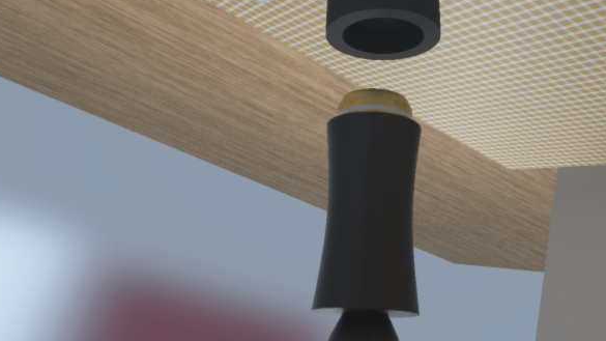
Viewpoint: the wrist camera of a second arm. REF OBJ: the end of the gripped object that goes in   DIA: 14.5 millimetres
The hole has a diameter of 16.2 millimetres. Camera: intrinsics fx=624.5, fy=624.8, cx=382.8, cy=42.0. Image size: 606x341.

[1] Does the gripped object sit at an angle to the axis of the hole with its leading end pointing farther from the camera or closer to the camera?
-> farther
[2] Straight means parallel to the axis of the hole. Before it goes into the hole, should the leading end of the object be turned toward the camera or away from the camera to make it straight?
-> toward
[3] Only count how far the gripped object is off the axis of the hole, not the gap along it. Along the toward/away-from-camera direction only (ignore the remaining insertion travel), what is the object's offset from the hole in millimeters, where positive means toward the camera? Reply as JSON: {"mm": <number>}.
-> {"mm": -4}
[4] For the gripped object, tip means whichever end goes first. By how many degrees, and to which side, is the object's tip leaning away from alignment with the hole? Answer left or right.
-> 2 degrees, right
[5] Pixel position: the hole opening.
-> (383, 36)
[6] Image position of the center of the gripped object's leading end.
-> (375, 101)
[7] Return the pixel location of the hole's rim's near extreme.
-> (383, 17)
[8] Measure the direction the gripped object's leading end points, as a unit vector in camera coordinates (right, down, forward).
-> [0.04, -0.89, 0.46]
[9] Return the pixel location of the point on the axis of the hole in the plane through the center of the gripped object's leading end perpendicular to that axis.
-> (383, 93)
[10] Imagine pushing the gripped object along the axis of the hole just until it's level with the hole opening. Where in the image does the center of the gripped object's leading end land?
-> (375, 46)
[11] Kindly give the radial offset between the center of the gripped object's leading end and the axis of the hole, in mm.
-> 5 mm
